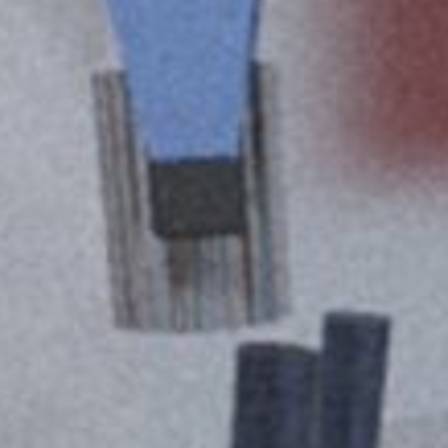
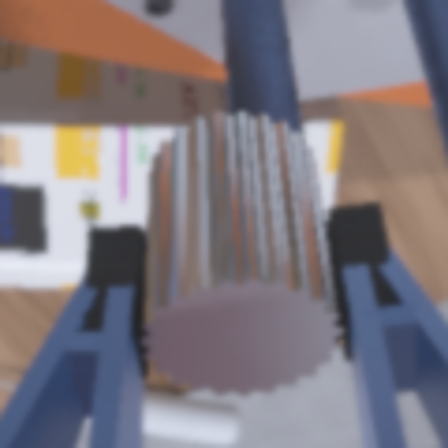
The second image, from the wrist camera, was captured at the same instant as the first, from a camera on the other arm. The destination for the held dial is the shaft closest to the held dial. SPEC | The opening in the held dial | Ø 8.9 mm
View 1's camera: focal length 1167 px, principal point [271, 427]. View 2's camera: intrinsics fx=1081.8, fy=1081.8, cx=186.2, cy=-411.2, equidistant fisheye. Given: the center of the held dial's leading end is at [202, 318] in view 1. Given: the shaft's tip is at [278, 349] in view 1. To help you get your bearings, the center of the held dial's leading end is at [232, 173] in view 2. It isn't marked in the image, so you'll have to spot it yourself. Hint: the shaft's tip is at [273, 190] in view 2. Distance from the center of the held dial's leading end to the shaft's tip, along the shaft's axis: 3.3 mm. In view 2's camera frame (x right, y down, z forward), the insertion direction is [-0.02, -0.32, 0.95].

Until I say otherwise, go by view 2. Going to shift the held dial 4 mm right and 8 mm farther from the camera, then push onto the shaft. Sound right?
Not yet. Tilt the held dial's rear end 8 deg farther from the camera, pivoting on its leading end. Then make that move, and slide it straight on.

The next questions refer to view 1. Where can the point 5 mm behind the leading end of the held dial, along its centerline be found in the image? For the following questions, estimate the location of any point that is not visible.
[198, 266]

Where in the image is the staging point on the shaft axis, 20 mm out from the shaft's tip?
[293, 146]

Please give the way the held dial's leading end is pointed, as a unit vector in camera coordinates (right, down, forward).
[0.06, 0.97, 0.25]

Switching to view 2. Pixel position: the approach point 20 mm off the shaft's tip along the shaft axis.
[289, 339]

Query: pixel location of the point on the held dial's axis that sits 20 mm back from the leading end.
[240, 316]

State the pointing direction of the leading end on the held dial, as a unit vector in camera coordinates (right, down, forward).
[0.00, -0.19, 0.98]

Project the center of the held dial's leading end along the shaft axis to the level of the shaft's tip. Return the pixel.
[231, 151]

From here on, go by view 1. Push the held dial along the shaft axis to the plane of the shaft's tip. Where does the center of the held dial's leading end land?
[200, 351]

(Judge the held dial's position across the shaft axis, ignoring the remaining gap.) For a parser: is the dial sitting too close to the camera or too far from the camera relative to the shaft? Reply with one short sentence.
It is too close to the camera.

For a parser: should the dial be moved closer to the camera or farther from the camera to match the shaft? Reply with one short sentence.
It should be moved farther from the camera.
